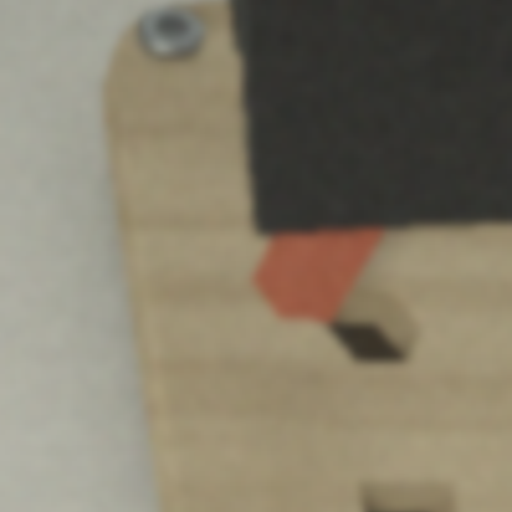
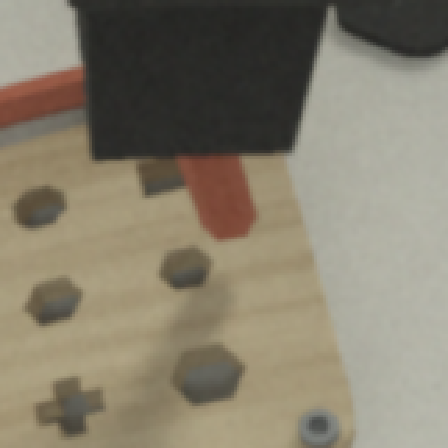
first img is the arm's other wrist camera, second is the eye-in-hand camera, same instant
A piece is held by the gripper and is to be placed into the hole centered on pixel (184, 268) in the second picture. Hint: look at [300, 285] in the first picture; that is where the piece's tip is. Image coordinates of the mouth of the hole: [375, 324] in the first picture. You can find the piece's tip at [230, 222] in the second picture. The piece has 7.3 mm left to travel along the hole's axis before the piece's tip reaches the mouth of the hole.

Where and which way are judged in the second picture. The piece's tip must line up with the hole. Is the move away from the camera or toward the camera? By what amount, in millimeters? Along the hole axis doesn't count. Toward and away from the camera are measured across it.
0.6 mm toward

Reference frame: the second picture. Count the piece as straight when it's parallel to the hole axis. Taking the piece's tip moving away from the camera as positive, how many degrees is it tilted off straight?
-4°

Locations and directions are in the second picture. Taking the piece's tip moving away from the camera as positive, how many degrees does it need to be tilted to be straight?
4°
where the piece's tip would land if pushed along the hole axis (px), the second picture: [237, 251]
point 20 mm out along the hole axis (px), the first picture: [445, 188]

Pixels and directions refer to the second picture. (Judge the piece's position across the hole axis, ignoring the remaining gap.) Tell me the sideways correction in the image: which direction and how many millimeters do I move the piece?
Left, 8.2 mm

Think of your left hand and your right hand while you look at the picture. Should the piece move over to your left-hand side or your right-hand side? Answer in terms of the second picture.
It should move over to the left-hand side.
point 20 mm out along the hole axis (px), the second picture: [156, 187]
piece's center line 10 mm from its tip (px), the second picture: [215, 178]
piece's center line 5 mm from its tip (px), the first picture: [318, 254]
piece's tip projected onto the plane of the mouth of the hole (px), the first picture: [280, 333]

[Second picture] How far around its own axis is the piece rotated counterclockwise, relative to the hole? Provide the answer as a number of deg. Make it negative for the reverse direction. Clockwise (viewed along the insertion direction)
-4

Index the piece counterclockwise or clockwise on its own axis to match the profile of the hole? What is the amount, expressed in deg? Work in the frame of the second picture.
4° counterclockwise

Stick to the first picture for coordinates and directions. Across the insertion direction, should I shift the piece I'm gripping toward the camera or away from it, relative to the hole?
I should shift it away from the camera.

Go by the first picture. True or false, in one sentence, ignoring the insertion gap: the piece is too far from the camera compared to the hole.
False, it is not too far from the camera.
